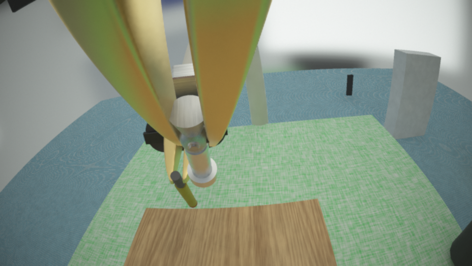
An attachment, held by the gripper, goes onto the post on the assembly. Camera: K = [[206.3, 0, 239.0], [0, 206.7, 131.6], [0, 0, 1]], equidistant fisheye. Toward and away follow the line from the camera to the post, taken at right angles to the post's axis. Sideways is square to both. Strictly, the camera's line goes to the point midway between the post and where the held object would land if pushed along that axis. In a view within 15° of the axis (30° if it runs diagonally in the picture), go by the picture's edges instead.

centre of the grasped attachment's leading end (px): [203, 174]
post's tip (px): [175, 175]
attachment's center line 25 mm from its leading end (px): [198, 157]
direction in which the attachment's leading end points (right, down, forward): [-0.05, 0.56, 0.83]
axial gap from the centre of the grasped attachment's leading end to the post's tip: 23.8 mm
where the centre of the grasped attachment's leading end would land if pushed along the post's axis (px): [206, 185]

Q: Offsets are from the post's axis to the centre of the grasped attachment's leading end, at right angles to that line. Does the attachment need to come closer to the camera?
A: No.

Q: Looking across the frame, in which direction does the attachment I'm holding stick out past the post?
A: To the right.

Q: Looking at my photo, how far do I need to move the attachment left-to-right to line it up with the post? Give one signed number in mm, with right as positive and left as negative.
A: -19.3 mm

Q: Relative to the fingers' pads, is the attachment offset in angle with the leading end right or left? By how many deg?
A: 0°
